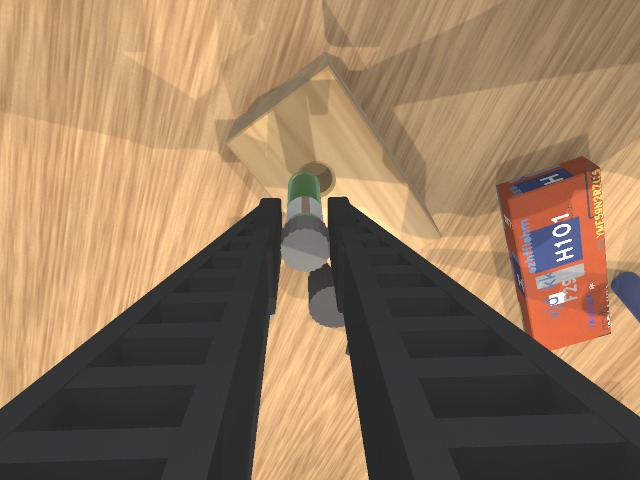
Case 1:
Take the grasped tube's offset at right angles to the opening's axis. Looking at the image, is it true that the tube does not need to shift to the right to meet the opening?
No
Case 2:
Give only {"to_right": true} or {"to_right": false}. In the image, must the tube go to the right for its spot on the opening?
{"to_right": true}
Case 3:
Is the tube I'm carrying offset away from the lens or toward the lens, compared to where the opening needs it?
It's offset toward the lens.
